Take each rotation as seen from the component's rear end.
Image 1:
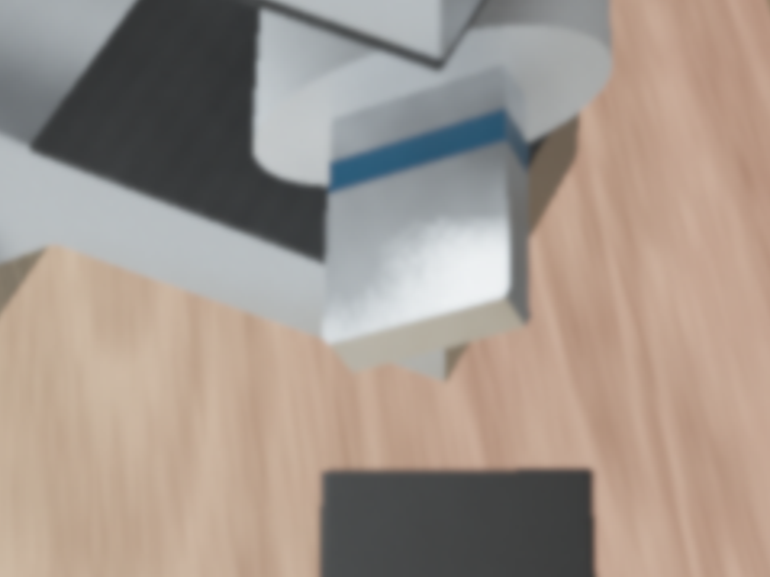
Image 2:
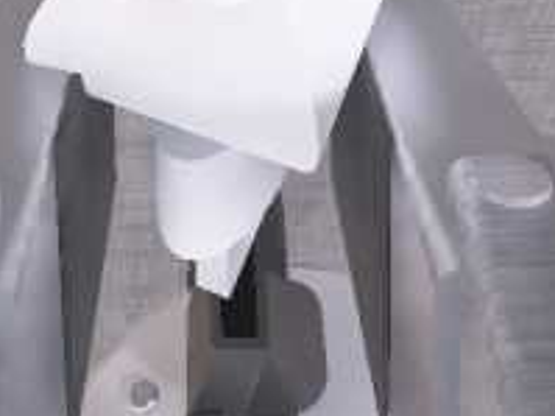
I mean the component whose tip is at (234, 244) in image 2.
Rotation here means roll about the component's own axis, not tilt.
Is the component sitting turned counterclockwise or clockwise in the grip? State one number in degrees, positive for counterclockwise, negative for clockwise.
-24
